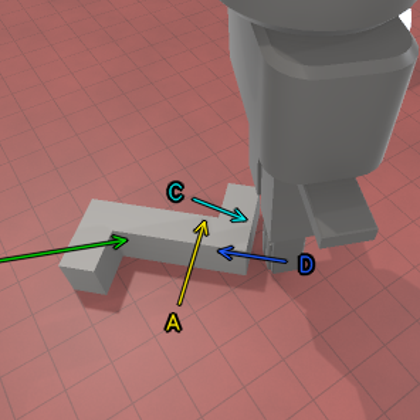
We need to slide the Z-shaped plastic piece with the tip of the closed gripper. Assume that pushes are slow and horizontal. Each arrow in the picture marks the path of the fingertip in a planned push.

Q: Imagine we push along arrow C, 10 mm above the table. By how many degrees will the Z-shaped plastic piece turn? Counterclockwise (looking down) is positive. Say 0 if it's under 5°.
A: -15
